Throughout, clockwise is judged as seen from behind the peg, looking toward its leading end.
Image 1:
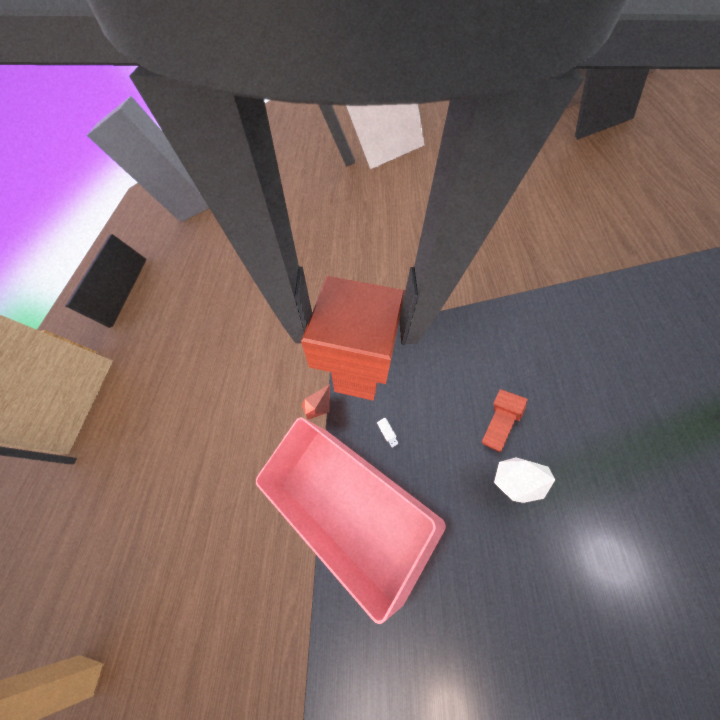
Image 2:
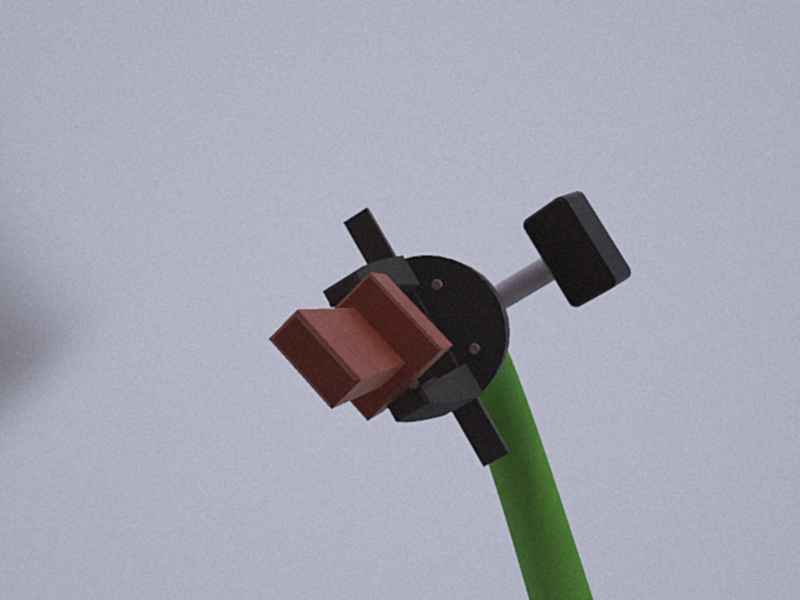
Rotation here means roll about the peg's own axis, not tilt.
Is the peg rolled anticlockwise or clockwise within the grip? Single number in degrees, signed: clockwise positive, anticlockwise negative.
13
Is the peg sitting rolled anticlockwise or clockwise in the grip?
Clockwise
